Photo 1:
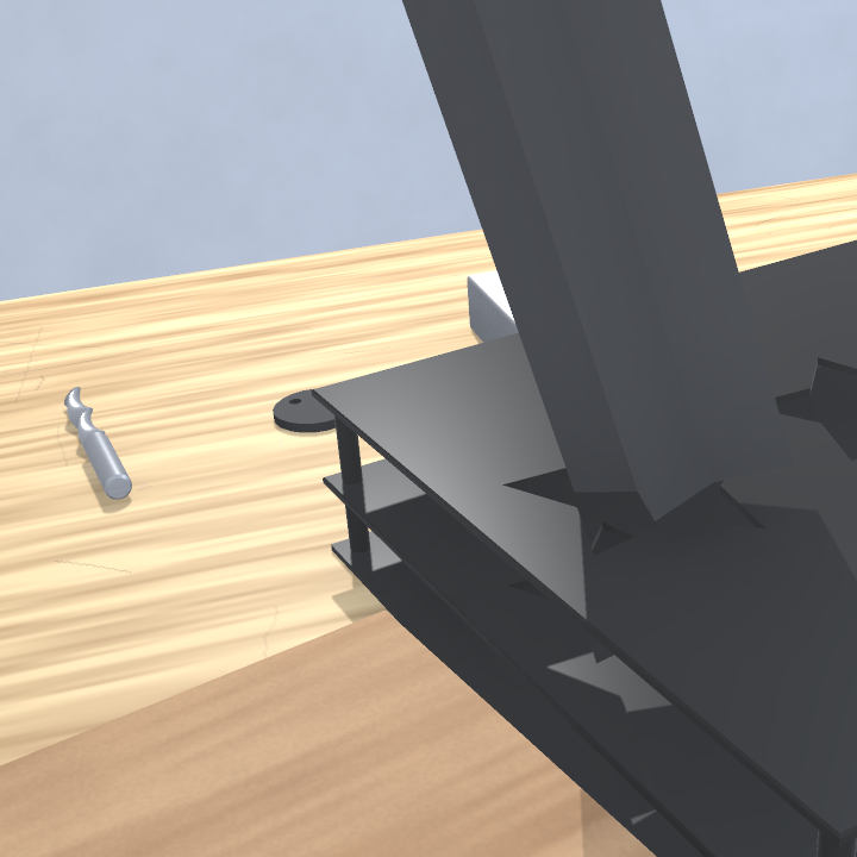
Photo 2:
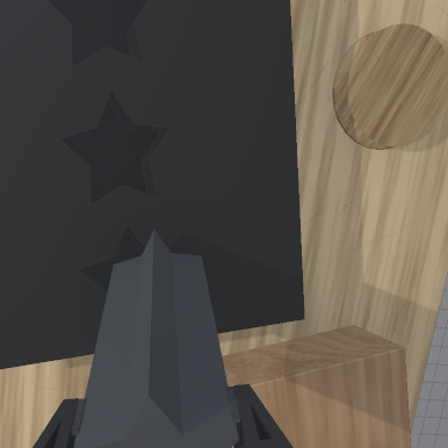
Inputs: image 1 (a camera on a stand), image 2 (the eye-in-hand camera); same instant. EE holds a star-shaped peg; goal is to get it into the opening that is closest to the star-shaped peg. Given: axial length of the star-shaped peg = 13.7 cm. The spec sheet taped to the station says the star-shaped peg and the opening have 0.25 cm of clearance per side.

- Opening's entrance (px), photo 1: [641, 485]
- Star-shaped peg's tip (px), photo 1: [689, 461]
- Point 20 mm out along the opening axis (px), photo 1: [641, 390]
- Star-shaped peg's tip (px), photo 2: [158, 273]
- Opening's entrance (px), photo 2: [134, 279]
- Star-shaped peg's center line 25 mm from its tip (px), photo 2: [158, 294]
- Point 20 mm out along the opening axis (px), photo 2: [141, 286]
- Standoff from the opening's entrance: 9 mm
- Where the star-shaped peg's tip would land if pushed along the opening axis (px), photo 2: [155, 270]
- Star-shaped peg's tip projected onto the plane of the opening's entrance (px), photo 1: [688, 503]
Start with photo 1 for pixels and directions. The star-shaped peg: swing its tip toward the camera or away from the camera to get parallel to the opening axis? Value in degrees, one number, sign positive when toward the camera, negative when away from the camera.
-4
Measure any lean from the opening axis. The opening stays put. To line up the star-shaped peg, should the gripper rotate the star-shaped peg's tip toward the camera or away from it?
Rotate the tip 4° away from the camera.
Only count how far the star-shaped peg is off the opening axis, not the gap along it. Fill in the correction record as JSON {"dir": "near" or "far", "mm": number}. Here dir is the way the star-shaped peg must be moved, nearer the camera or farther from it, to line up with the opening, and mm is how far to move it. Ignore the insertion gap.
{"dir": "far", "mm": 7}
